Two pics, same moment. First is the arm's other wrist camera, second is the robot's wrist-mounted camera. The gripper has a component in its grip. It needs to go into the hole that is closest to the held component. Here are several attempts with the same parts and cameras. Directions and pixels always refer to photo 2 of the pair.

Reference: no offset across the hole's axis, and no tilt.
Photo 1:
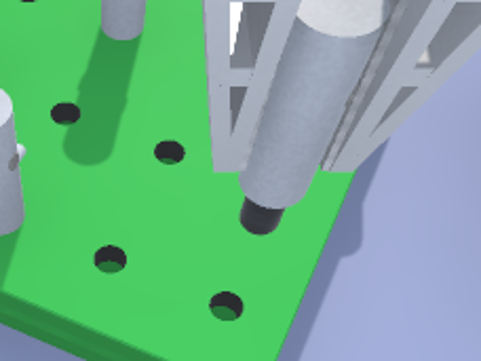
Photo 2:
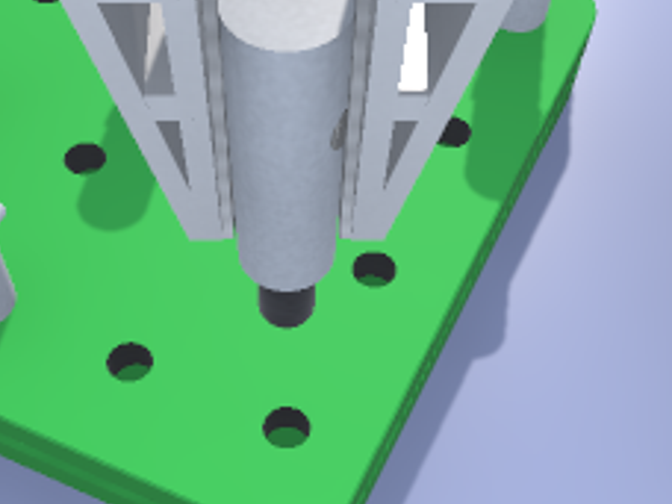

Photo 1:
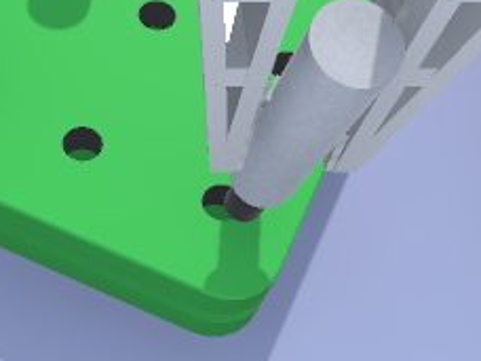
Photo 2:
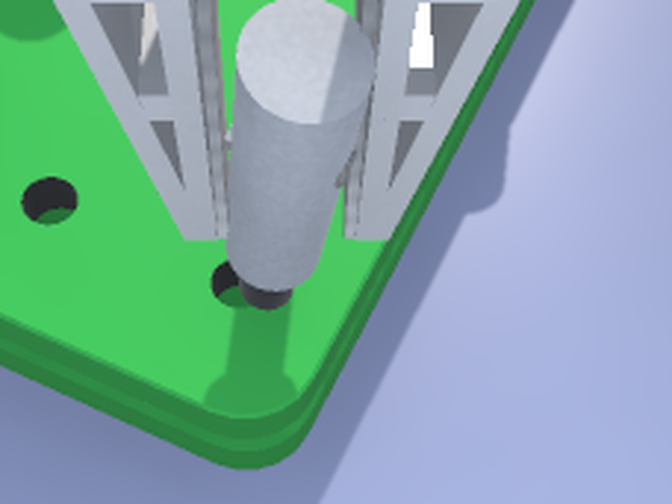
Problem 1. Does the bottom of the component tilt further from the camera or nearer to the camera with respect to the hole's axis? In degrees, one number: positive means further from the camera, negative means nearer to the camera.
8.0
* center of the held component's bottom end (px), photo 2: (266,285)
